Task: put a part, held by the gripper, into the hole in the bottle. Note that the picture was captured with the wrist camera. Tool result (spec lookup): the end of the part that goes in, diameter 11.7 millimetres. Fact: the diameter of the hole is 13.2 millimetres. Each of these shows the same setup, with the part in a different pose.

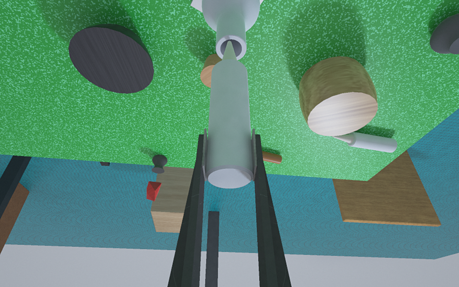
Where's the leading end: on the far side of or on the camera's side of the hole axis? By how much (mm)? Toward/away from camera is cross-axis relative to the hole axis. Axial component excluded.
5.0 mm to the camera's side
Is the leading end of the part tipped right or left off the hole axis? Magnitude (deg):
0°
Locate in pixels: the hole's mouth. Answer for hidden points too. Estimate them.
(231, 49)

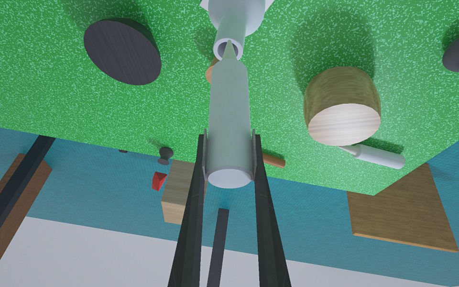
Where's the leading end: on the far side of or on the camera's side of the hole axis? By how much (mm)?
9.4 mm to the camera's side
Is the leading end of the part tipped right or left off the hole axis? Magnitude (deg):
7° left
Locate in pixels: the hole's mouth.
(227, 51)

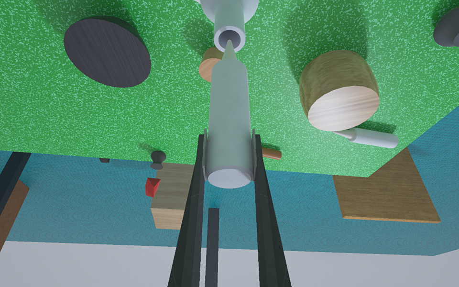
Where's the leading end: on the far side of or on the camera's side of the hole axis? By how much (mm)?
0.0 mm
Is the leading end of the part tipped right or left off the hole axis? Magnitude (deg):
0°
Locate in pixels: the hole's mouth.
(229, 40)

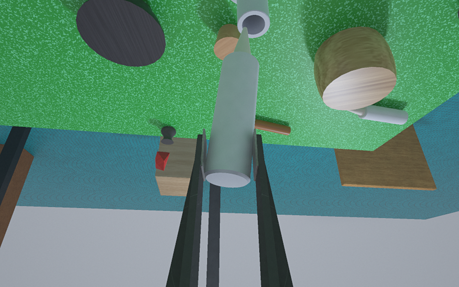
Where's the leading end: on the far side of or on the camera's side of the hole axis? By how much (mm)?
2.5 mm to the camera's side
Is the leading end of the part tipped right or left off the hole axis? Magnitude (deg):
6° right
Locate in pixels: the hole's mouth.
(253, 25)

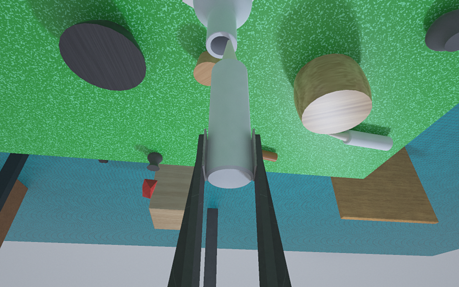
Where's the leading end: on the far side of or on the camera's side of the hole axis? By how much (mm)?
3.4 mm to the camera's side
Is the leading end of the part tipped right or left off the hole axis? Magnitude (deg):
0°
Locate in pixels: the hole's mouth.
(221, 46)
